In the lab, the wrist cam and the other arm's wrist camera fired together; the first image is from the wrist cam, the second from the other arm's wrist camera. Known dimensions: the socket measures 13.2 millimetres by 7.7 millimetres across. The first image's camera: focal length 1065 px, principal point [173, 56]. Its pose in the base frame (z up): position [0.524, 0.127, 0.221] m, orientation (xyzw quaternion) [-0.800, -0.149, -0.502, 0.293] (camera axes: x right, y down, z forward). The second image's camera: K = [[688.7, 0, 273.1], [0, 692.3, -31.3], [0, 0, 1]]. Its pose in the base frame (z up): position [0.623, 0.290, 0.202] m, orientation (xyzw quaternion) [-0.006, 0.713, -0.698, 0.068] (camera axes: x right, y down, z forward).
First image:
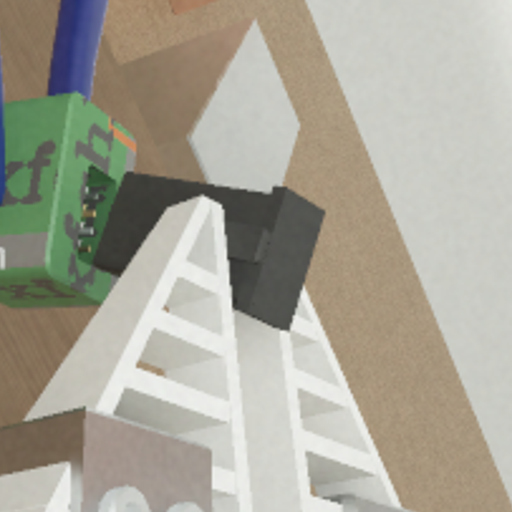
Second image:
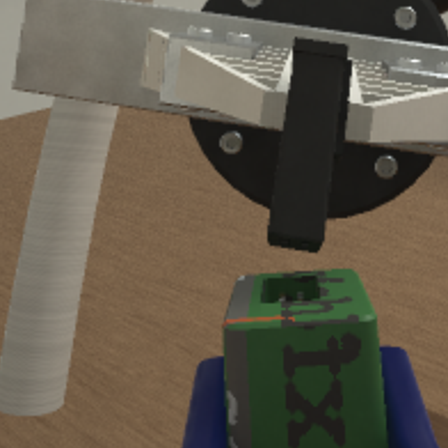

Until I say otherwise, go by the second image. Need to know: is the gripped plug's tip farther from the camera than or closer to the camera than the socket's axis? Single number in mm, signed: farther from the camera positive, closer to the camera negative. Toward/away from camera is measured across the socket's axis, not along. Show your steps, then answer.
The second image: tip at [294, 244], socket at [290, 288]
The first image: tip at [126, 226], socket at [97, 218]
Let g be the gap along the axis, d the offset away from the second image's camera, and s the offset to the right in the second image
s ≈ 0.9 mm
In the second image it looks 5.4 mm out along the axis: 0.97 g + 0.22 d = 5.4
In the first image it looks 1.3 mm across the axis (down is positive): 0.93 d - 0.36 s = 1.3
Solving: g = 5.2 mm, d = 1.7 mm
So: +1.7

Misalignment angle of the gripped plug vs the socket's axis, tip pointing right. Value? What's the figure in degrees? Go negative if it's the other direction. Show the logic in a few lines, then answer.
Tip at [294, 244]
20 mm back along its center line: [312, 103]
If it were straight, that would be at [284, 96]
The difference has a component of 28.7 px right
At about 6.79 px/mm, that's 28.7 / 6.79 = 4.2 mm
Its back end leans asin(4.2 / 20) = 12° that way, so its tip points left
So: -12

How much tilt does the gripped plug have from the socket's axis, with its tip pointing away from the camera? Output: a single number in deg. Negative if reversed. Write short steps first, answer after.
If it were straight, the gripped plug would be seen about 80° from end-on
It's seen about 97° from end-on
Its back end leans 97 - 80 = 17° farther from the camera, so its tip points closer to the camera
So: -17

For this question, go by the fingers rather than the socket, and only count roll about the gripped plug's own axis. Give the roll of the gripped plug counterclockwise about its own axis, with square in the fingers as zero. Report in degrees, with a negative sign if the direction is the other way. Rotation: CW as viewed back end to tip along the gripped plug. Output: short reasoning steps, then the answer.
Across its tip, its midline runs from [267, 239] to [321, 249]
Square in the fingers, that would run from [267, 239] to [321, 249]
So it's rolled about 0°
So: 0

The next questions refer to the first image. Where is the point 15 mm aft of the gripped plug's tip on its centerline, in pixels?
[209, 243]

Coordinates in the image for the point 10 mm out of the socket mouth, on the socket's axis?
[162, 213]

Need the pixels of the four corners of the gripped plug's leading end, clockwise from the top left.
[123, 169], [160, 189], [128, 282], [89, 264]

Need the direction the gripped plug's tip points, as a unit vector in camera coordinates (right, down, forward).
[-0.70, -0.03, 0.71]

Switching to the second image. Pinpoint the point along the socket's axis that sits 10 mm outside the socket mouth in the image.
[285, 209]

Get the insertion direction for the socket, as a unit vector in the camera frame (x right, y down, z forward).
[0.06, 0.98, -0.21]

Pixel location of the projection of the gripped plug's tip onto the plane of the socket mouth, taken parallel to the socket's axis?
[296, 285]

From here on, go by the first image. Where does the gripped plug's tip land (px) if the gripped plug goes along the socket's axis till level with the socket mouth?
[92, 228]

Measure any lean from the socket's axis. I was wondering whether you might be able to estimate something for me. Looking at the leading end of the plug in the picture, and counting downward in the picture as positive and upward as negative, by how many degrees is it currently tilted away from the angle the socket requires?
-11°

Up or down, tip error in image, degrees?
Up 11°
